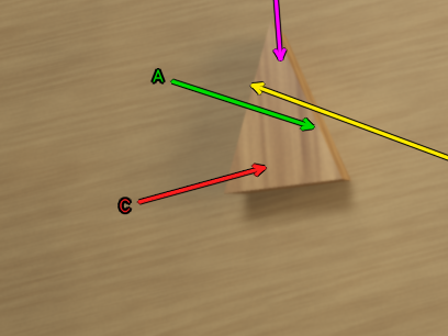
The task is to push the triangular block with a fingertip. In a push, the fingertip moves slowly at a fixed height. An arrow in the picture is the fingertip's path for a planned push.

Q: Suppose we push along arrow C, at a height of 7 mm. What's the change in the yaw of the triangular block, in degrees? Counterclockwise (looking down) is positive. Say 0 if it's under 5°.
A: 39
